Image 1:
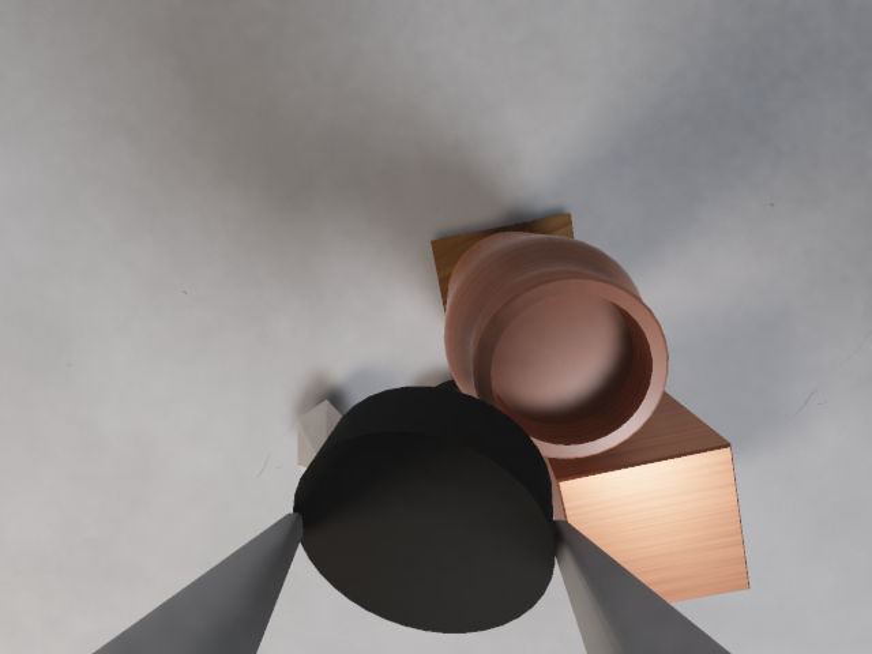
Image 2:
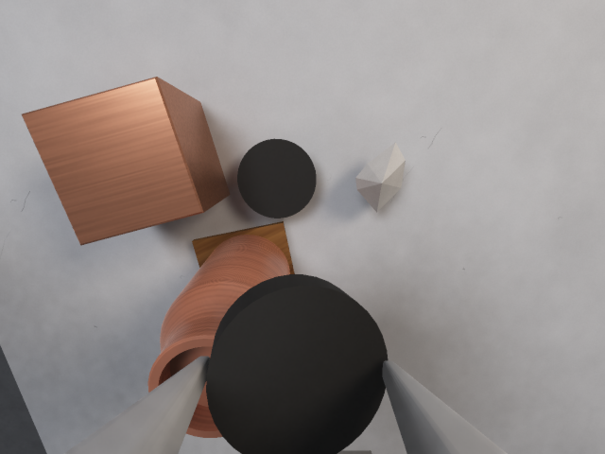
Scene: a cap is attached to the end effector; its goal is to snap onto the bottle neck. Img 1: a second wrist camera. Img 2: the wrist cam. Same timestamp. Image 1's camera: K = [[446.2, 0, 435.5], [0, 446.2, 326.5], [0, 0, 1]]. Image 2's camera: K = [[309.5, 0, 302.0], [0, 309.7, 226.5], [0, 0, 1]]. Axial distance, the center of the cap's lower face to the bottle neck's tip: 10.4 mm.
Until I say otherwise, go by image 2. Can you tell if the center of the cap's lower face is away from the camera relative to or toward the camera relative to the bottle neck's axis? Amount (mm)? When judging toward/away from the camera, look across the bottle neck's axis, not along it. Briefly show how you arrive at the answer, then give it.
Image 2: leading end at [293, 351], bottle neck at [209, 390]
Image 1: leading end at [434, 485], bottle neck at [570, 372]
Let g be the gap along the axis, d the offset away from image 2's camera, and s the offset to the right in image 2
s ≈ 24.8 mm
In image 2 it looks -15.7 mm out along the axis: 0.68 g + 0.73 d - 0.11 s = -15.7
In image 1 it looks 2.5 mm out along the axis: 0.4 g - 0.58 d - 0.71 s = 2.5
Solving: g = 10.4 mm, d = -27.5 mm
Answer: Toward, 27.5 mm
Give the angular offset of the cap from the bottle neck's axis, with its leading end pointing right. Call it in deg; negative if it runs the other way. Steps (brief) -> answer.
Leading end at [293, 351]
10 mm back along its center line: [299, 367]
If it were straight, that would be at [293, 374]
The difference has a component of 4.3 px right
At about 3.57 px/mm, that's 4.3 / 3.57 = 1.2 mm
Its tail end leans asin(1.2 / 10) = 7° that way, so its leading end points left
Answer: -7
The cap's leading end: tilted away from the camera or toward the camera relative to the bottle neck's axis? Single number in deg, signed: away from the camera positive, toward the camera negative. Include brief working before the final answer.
Leading end at [293, 351]
10 mm back along its center line: [299, 367]
If it were straight, that would be at [293, 374]
The difference has a component of 6.4 px toward the camera
At about 3.16 px/mm, that's 6.4 / 3.16 = 2.0 mm
Its tail end leans asin(2.0 / 10) = 12° that way, so its leading end points away from the camera
Answer: +12
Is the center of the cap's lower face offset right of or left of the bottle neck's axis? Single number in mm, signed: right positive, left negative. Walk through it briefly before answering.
Leading end at [293, 351], bottle neck at [209, 390]
Gap along the axis ≈ 10.4 mm
Pushed straight on, it lands at [292, 333]
Its miss has a component of 71.5 px right
Scale that way ≈ 2.89 px/mm
Offset = 71.5 / 2.89 = 24.7 mm
Answer: +24.7
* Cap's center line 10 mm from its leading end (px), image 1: [423, 521]
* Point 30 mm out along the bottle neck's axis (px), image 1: [619, 434]
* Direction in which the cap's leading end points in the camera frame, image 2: [-0.20, -0.05, 0.98]
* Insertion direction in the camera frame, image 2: [-0.04, -0.23, 0.97]
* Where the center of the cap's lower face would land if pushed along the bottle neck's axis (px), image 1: [436, 459]
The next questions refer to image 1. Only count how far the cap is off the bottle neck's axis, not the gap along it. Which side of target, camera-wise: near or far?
Far.
